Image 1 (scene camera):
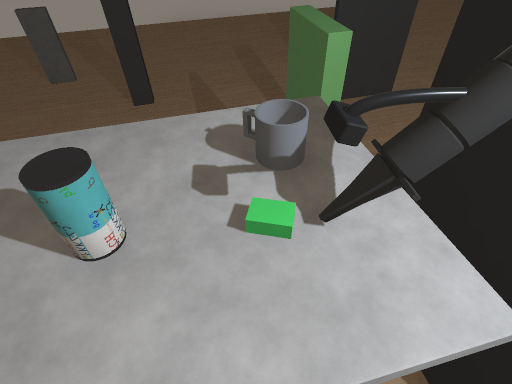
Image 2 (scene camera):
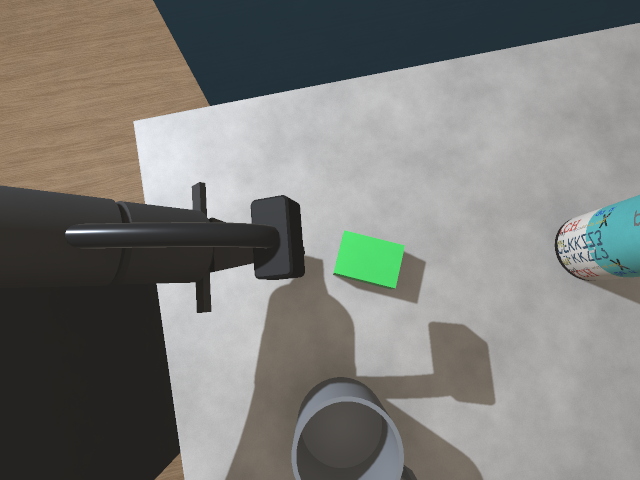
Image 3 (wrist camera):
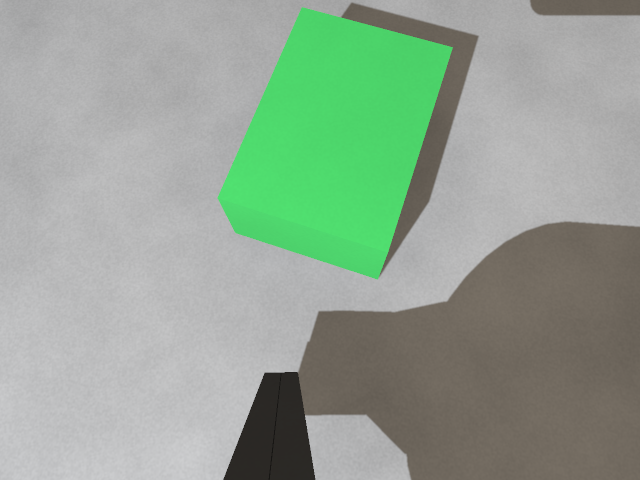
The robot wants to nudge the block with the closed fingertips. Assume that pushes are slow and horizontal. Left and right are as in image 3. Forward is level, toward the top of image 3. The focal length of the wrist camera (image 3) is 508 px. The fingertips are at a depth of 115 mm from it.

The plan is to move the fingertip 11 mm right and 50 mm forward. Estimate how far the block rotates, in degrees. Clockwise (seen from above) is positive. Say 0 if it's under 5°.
0
